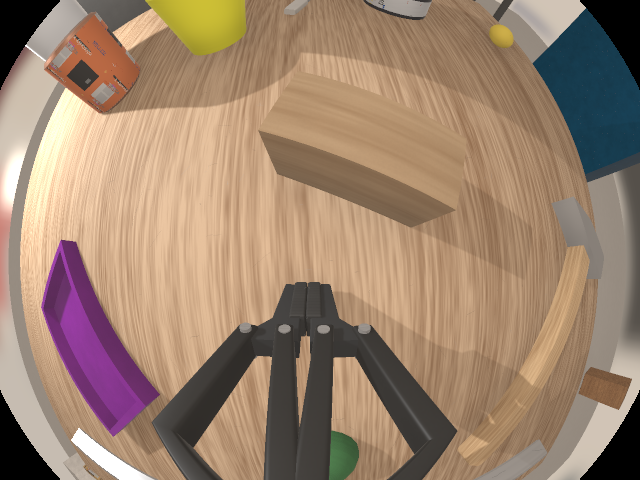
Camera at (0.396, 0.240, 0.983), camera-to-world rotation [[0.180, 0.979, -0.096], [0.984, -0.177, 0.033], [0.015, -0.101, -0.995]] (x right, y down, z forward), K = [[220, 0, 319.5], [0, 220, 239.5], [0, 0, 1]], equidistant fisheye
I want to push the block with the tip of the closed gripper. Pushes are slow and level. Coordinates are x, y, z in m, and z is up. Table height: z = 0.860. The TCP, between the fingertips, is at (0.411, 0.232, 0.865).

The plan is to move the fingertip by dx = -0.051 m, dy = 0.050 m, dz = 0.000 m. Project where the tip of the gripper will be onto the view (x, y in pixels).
(377, 186)

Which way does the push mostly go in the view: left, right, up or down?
up

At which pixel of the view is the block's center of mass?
(363, 152)

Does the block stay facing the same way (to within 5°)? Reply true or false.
false

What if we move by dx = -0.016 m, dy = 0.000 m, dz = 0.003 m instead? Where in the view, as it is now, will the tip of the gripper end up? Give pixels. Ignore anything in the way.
(302, 263)

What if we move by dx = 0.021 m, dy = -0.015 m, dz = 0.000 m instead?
(288, 331)

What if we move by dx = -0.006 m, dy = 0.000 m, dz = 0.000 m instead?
(305, 280)

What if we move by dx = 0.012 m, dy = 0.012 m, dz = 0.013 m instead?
(336, 315)
